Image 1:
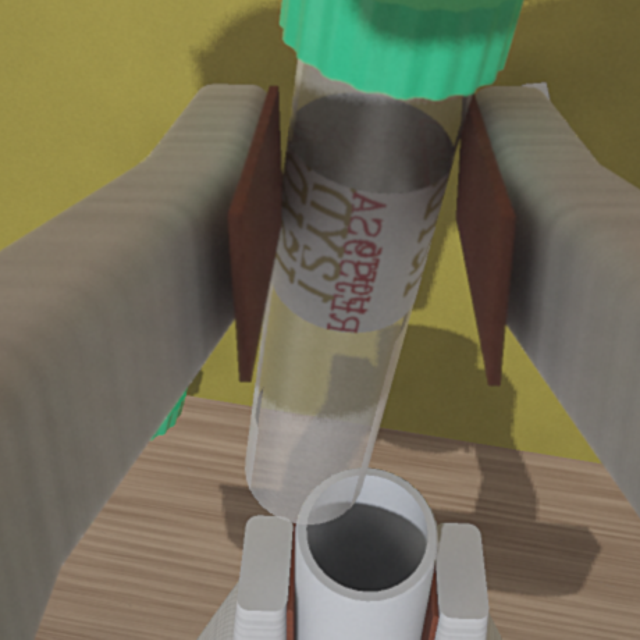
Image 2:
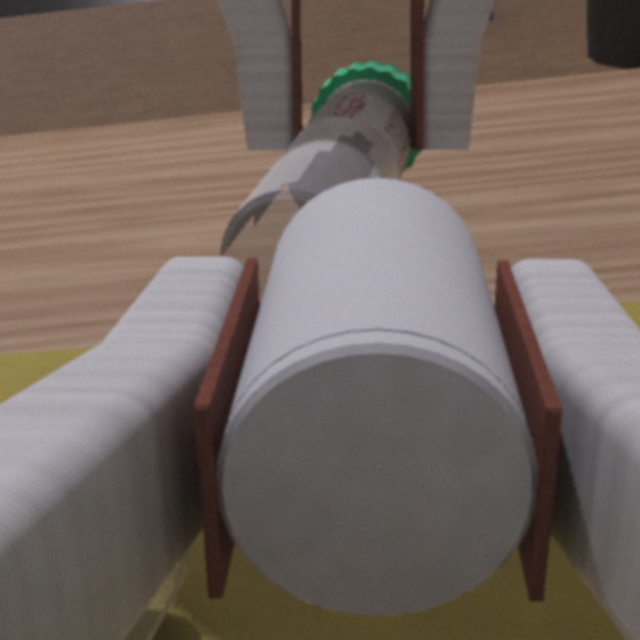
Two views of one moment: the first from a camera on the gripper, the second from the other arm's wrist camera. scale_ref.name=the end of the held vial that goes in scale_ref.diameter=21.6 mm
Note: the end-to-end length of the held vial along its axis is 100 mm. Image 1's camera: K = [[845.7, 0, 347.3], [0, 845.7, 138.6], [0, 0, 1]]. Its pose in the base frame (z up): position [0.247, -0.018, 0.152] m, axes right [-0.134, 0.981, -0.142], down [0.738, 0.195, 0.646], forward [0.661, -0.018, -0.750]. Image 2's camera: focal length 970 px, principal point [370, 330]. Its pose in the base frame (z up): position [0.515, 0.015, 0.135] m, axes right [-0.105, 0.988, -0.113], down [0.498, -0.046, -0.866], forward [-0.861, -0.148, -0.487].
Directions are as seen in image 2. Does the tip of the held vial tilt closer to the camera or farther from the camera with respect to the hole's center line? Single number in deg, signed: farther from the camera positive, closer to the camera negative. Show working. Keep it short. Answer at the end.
Tip at [292, 264]
50 mm back along its center line: [342, 173]
If it were straight, that would be at [313, 173]
The difference has a component of 4.1 px closer to the camera
At about 5.17 px/mm, that's 4.1 / 5.17 = 0.8 mm
Its rear end leans asin(0.8 / 50) = 1° that way, so its tip points farther from the camera
Answer: +1
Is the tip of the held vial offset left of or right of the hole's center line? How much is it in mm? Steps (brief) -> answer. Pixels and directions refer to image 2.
Tip at [292, 264], hole at [376, 278]
Gap along the axis ≈ 13.5 mm
Pushed straight in, it lands at [284, 300]
Its miss has a component of 89.1 px left
Scale that way ≈ 7.77 px/mm
Offset = 89.1 / 7.77 = 11.5 mm
Answer: left, 11.5 mm
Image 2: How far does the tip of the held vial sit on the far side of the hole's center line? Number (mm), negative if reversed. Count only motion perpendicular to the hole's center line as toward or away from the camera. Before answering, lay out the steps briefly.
Image 2: tip at [292, 264], hole at [376, 278]
Image 1: tip at [304, 470], hole at [367, 530]
Let g be the gap along the axis, d the offset away from image 2's camera, and s the offset to the right in image 2
s ≈ -11.5 mm
In image 2 it looks 2.0 mm out along the axis: 0.36 g - 0.93 d - 0.12 s = 2.0
In image 1 it looks 8.5 mm out along the axis: 0.5 g + 0.85 d + 0.18 s = 8.5
Solving: g = 13.4 mm, d = 4.5 mm
Answer: +4.5
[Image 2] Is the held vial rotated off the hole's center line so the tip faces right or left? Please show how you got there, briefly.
Tip at [292, 264]
50 mm back along its center line: [342, 173]
If it were straight, that would be at [313, 173]
The difference has a component of 28.7 px right
At about 5.3 px/mm, that's 28.7 / 5.3 = 5.4 mm
Its rear end leans asin(5.4 / 50) = 6° that way, so its tip points left
Answer: left
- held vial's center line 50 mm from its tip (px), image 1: [344, 273]
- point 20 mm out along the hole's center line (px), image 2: [376, 230]
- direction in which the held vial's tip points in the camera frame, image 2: [-0.11, 0.41, -0.91]
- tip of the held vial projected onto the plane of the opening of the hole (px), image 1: [304, 511]
